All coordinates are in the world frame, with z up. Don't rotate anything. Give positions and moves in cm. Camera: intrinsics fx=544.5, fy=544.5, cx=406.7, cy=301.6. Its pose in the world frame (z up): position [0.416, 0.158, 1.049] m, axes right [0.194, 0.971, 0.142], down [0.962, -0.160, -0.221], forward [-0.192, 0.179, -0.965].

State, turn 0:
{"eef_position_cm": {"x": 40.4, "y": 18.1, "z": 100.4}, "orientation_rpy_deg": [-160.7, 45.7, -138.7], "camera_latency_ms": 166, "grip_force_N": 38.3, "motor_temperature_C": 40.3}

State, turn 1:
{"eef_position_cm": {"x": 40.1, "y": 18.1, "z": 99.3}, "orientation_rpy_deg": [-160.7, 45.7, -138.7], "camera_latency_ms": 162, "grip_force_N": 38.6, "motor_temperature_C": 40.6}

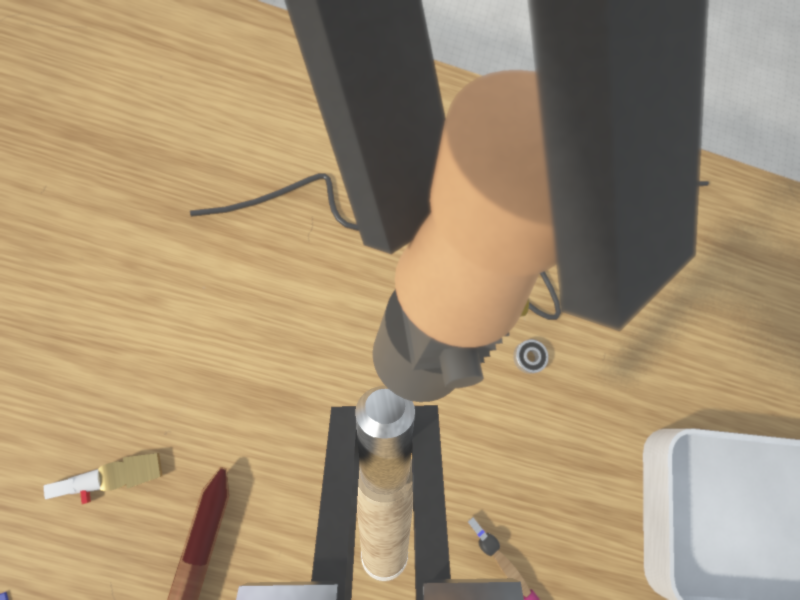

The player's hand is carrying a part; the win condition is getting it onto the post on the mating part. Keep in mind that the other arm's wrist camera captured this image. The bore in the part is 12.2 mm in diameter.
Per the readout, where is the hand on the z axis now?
99.3 cm
